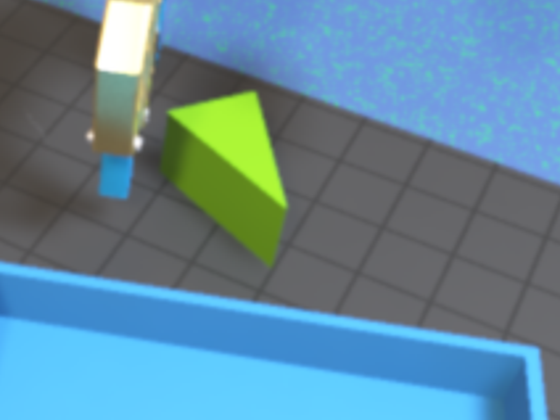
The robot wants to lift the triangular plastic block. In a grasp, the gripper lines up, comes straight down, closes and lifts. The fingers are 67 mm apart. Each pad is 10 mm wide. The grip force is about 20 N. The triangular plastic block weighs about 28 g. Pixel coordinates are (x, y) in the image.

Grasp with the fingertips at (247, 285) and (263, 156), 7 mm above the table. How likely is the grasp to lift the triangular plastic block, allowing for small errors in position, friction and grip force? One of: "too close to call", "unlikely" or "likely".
too close to call
